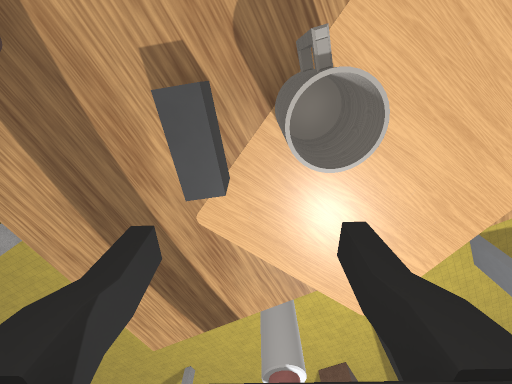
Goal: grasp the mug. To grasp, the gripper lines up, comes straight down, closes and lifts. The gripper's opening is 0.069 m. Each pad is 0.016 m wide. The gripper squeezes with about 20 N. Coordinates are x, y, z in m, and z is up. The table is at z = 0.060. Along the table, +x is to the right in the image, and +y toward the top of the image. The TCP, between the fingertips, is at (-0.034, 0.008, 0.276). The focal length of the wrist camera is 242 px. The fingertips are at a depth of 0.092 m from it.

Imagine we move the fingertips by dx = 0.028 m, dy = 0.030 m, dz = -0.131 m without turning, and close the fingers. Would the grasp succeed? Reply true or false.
true

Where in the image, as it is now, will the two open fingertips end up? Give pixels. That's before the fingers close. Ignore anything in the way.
(244, 112) and (328, 110)

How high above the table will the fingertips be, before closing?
0.084 m

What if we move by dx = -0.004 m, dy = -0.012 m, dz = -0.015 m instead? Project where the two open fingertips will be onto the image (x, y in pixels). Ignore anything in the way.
(165, 244) and (316, 241)

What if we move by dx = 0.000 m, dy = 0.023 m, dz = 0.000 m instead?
(147, 188) and (350, 184)

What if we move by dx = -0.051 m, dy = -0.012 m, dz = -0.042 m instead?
(98, 213) and (221, 211)

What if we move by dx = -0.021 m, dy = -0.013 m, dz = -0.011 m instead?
(125, 251) and (279, 248)
